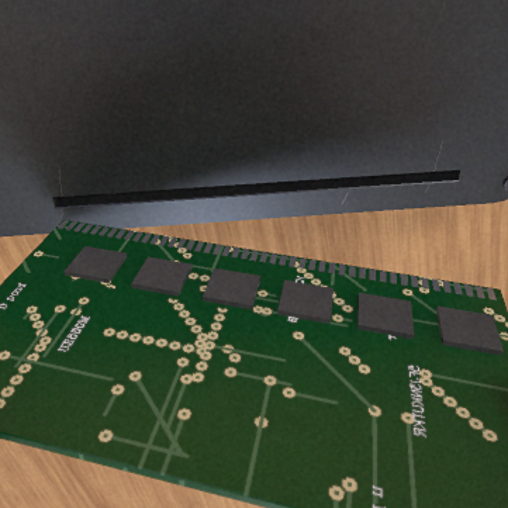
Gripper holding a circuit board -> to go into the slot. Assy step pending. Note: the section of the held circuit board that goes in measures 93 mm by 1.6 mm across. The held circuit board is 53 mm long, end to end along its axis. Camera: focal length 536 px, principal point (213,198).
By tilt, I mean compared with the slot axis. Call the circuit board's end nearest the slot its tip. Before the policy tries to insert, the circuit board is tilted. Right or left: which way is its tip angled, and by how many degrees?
Right, 17 degrees

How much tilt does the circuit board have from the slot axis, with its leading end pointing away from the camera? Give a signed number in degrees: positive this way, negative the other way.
5

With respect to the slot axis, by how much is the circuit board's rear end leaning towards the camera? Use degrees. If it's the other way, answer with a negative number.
5

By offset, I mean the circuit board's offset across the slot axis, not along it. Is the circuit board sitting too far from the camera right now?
Yes

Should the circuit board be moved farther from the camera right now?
No

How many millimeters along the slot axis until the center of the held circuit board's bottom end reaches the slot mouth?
15.3 mm

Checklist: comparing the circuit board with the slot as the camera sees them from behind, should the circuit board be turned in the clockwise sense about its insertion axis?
No

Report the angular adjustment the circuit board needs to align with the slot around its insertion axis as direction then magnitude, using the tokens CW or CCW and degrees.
CCW 4

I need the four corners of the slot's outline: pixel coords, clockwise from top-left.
(58,197), (455,170), (453,181), (61,207)

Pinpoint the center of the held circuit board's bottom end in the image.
(263,253)

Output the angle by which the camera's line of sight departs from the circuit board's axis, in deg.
36°

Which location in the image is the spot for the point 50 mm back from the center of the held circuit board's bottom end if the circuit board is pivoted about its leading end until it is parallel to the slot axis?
(311,476)

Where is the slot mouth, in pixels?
(258,189)

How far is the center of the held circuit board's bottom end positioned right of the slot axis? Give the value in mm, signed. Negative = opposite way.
-2.3

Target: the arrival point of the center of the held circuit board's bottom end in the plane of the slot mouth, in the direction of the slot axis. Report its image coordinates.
(254,216)

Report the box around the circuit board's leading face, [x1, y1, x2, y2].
[73, 220, 487, 293]
